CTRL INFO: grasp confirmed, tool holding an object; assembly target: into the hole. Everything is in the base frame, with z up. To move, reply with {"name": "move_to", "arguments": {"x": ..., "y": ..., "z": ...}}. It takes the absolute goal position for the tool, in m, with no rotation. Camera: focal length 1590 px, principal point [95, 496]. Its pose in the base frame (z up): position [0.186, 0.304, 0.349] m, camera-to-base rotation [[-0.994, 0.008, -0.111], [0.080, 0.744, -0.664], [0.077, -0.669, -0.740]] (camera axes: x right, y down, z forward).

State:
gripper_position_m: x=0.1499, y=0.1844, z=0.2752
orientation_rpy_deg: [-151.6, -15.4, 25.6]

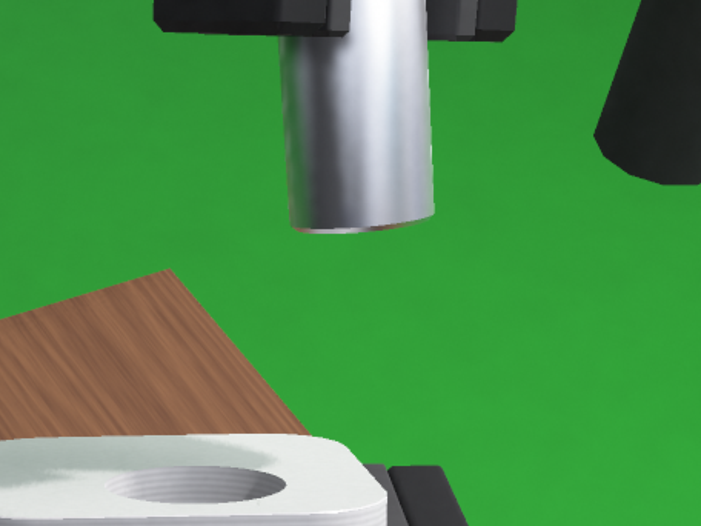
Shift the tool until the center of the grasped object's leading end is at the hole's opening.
{"name": "move_to", "arguments": {"x": 0.1651, "y": 0.2013, "z": 0.2596}}

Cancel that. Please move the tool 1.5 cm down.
{"name": "move_to", "arguments": {"x": 0.1499, "y": 0.1844, "z": 0.2602}}
